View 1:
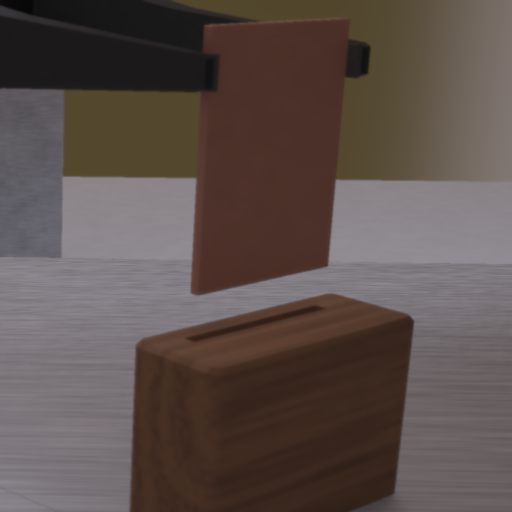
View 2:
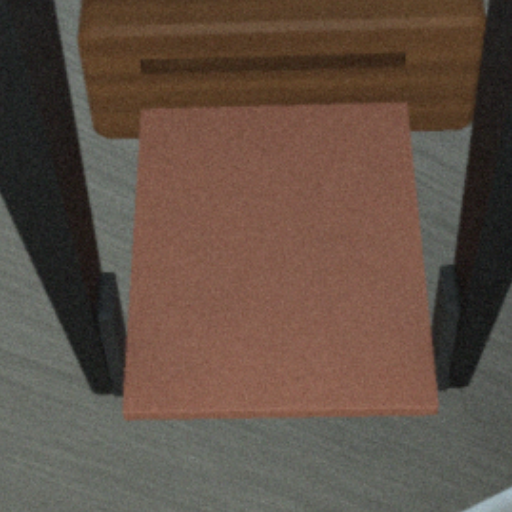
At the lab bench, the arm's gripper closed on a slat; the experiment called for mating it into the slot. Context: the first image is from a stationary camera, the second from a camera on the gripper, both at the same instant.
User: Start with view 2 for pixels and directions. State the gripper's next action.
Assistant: It's lined up and straight, so push it straight in.
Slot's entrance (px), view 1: x=257, y=322
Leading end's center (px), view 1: x=261, y=279
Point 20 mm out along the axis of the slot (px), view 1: x=263, y=238
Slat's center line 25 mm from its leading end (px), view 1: x=269, y=171
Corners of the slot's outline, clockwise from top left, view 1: x=183, y=338, x=315, y=305, x=326, y=308, x=194, y=342
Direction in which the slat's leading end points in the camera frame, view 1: [-0.01, 0.94, 0.33]
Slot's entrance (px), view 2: x=272, y=63
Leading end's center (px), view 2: x=273, y=109
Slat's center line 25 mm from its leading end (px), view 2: x=276, y=229
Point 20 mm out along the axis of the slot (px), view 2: x=274, y=152
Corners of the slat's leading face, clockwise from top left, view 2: x=141, y=108, x=406, y=101, x=406, y=111, x=142, y=118
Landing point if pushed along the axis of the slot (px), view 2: x=272, y=64
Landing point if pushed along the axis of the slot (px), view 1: x=258, y=323
